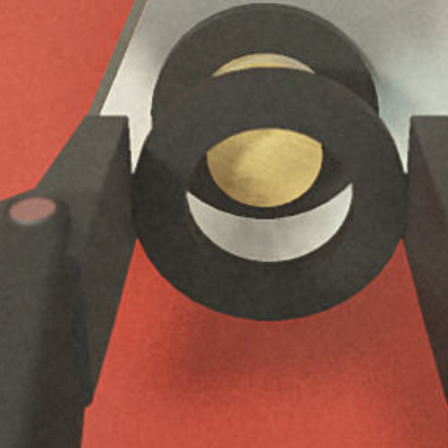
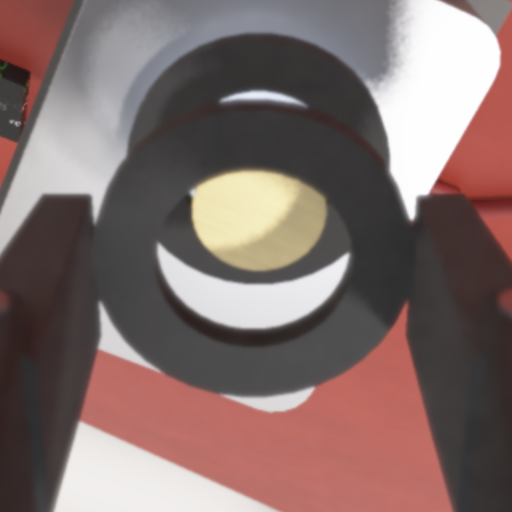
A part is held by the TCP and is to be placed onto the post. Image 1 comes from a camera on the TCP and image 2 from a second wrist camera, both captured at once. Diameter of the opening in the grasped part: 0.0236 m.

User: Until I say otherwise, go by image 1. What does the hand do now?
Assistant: It's lined up and straight, so slide it straight on.
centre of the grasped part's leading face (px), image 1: [269, 191]
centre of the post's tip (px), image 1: [264, 156]
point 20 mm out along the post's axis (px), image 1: [263, 223]
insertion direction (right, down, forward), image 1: [0.00, -0.38, 0.92]
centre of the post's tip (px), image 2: [259, 211]
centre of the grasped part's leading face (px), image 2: [253, 245]
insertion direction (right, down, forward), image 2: [0.00, -0.40, 0.92]
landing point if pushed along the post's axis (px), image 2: [253, 208]
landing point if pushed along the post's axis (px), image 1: [269, 158]
